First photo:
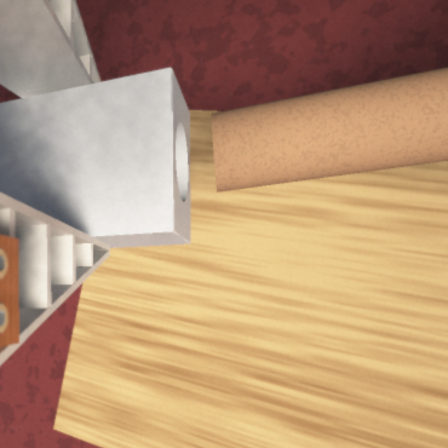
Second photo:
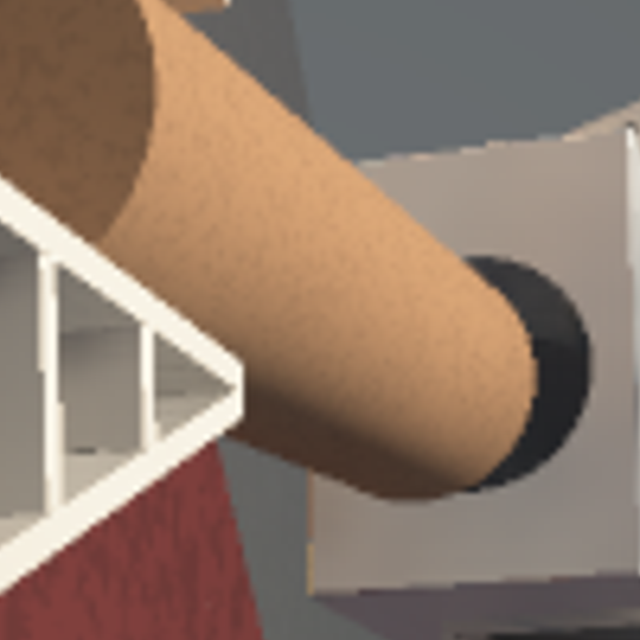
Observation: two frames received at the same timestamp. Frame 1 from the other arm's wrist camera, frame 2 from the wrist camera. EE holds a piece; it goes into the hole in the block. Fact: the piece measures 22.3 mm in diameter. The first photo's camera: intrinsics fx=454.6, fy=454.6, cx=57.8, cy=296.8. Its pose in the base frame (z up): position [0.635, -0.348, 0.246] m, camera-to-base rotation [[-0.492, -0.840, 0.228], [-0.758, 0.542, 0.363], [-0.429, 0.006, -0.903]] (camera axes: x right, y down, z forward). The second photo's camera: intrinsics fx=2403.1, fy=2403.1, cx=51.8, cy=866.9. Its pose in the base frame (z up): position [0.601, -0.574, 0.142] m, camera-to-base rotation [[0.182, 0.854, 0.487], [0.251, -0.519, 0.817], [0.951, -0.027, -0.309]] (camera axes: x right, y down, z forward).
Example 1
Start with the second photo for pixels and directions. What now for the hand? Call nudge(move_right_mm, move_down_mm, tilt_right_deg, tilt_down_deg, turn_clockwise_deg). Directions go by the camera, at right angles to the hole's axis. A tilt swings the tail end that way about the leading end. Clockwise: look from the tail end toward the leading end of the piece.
nudge(3.9, -2.5, 3, -3, 0)
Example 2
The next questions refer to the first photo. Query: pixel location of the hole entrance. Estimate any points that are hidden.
(182, 162)
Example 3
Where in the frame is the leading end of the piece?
(214, 153)
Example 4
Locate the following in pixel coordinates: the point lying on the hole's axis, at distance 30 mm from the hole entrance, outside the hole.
(297, 147)
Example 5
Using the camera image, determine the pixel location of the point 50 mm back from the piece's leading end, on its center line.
(421, 119)
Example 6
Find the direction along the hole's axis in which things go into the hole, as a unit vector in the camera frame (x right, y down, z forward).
[-0.91, 0.01, 0.41]
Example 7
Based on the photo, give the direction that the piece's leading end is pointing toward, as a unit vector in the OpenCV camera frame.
[-0.93, 0.06, 0.36]
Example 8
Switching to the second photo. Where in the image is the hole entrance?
(472, 374)
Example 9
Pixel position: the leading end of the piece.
(416, 384)
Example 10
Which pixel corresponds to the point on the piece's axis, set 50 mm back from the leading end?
(254, 285)
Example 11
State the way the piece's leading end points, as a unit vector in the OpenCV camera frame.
[0.38, -0.04, 0.92]
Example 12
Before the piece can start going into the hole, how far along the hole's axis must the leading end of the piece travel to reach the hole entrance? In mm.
8.5 mm
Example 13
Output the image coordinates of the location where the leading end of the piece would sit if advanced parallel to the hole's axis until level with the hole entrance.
(432, 402)
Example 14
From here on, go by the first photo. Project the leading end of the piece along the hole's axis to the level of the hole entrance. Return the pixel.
(184, 157)
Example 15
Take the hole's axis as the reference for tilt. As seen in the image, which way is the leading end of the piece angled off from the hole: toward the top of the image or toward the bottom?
bottom
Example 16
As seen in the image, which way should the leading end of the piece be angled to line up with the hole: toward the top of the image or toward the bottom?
top
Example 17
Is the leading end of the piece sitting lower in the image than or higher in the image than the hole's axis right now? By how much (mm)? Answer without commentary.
higher, 1.2 mm
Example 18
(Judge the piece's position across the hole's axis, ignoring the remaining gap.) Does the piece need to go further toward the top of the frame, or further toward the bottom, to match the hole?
Further toward the bottom
